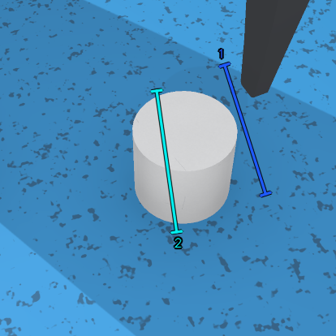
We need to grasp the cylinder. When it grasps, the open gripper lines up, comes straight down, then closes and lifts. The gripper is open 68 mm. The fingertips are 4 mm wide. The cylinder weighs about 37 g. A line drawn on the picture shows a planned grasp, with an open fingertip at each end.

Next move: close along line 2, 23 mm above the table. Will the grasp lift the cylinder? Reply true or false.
true
